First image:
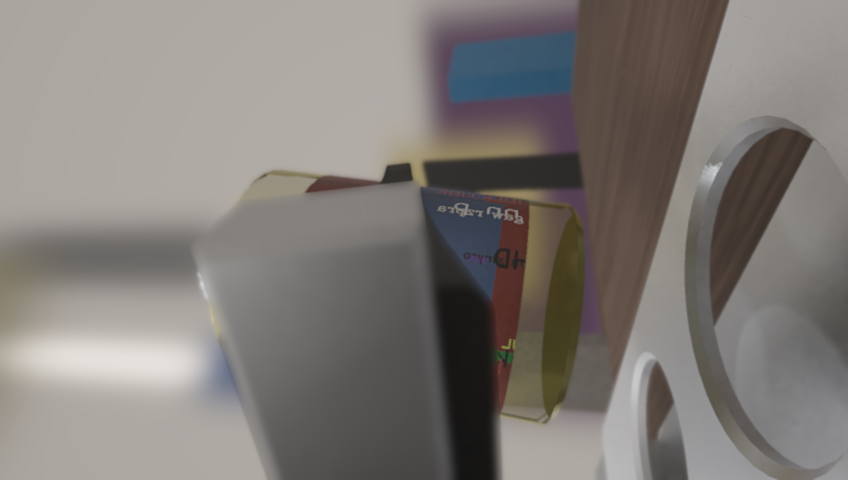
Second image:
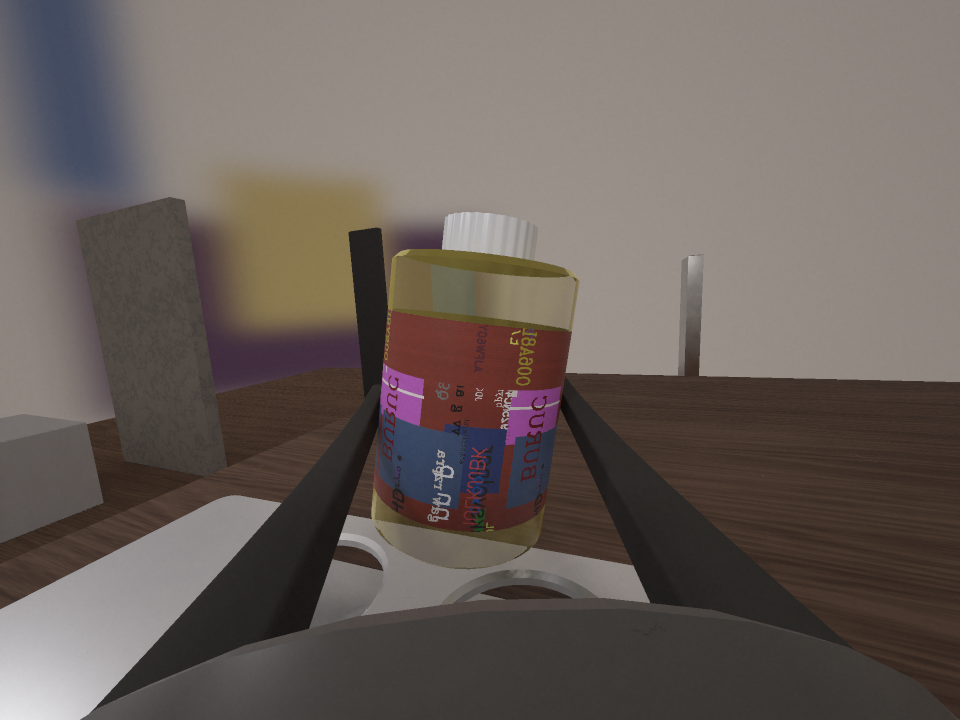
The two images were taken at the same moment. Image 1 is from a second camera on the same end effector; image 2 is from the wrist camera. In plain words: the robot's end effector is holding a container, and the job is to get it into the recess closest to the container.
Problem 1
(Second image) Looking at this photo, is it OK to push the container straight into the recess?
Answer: No. Swing the container's tail end 10 degrees to the left, pivoting on its leading end. Move the container 19.4 mm to the right and 19.4 mm toward the viewer. Then slide it straight in.
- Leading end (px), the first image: (559,312)
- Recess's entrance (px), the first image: (744,290)
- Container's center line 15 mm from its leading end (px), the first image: (502,303)
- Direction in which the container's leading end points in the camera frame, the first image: [0.98, 0.14, -0.15]
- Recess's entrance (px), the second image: (524,644)
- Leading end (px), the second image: (457,514)
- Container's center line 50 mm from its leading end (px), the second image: (474,370)
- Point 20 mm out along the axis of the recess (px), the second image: (522,584)
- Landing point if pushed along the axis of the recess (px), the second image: (462,597)
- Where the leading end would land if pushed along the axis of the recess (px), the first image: (693,315)
